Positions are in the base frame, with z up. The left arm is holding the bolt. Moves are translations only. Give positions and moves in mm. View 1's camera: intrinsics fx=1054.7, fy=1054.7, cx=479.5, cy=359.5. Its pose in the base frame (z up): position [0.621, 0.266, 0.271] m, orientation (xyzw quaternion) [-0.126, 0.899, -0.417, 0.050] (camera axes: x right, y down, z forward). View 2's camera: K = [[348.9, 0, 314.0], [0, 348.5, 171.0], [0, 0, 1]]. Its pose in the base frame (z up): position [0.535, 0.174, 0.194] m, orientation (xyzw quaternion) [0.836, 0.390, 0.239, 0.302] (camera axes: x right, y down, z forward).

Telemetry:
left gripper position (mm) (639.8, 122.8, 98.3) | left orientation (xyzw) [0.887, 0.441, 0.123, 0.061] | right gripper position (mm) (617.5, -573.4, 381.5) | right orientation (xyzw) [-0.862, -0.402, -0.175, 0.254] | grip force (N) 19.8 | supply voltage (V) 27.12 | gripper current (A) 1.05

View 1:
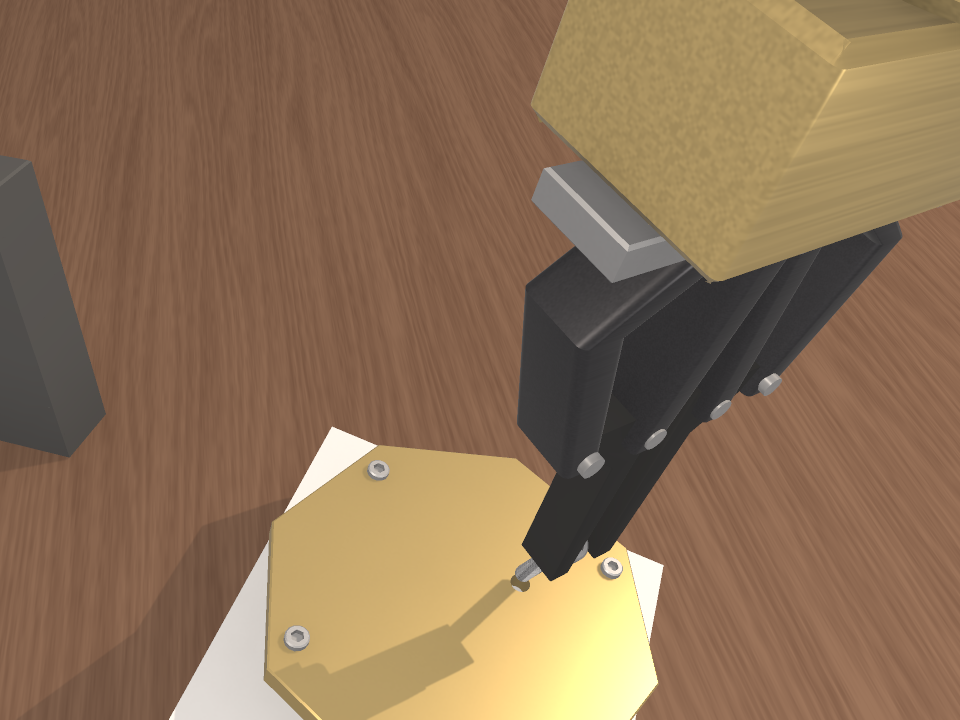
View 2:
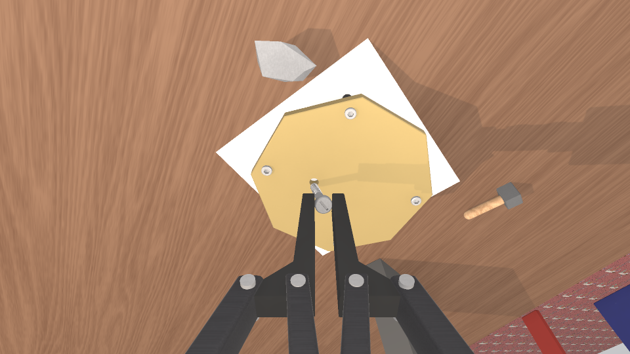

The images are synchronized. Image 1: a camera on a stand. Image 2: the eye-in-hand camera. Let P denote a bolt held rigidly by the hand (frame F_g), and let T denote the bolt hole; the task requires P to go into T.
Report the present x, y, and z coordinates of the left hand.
(639.8, 122.8, 98.3)
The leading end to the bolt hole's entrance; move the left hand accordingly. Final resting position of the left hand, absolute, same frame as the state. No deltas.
(640.1, 123.2, 95.2)
